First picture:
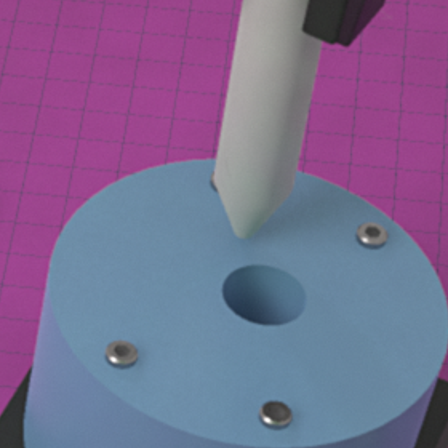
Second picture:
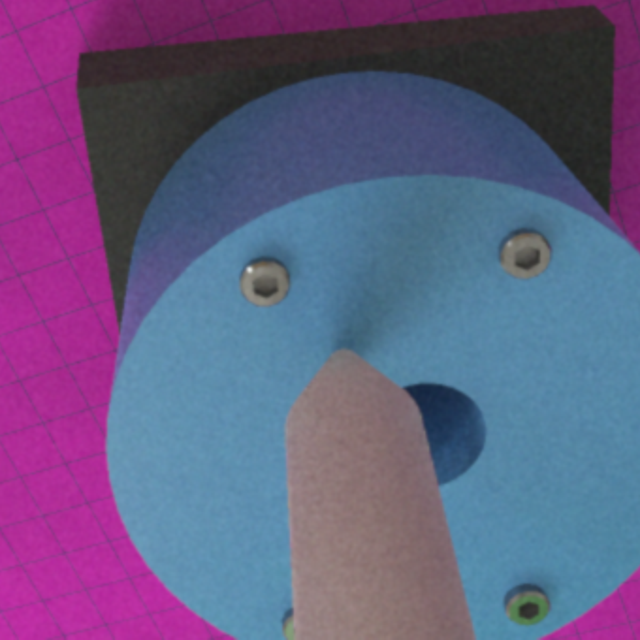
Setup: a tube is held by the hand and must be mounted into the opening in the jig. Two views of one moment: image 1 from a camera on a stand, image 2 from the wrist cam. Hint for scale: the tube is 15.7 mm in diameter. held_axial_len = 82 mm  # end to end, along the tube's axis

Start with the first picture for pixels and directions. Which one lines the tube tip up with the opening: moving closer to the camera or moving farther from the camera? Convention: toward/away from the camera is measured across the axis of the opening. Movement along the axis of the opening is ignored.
closer
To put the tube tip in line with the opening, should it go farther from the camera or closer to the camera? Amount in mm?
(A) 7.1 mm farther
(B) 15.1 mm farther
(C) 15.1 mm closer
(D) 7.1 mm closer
C
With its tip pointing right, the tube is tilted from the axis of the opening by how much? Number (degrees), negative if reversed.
2
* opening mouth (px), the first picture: (264, 295)
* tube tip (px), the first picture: (244, 232)
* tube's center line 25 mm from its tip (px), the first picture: (261, 138)
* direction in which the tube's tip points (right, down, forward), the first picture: [-0.02, 0.64, 0.77]
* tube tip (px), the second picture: (343, 362)
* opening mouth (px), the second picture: (422, 437)
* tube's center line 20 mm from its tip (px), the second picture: (358, 464)
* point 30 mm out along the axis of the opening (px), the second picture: (476, 608)
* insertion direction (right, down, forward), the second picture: [0.00, -0.38, 0.92]
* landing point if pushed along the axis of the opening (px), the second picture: (342, 357)
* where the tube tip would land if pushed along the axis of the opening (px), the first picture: (243, 236)
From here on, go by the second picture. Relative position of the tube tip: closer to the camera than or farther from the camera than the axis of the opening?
closer
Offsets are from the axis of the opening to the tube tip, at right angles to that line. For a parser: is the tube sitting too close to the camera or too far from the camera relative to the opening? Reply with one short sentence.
It is too close to the camera.
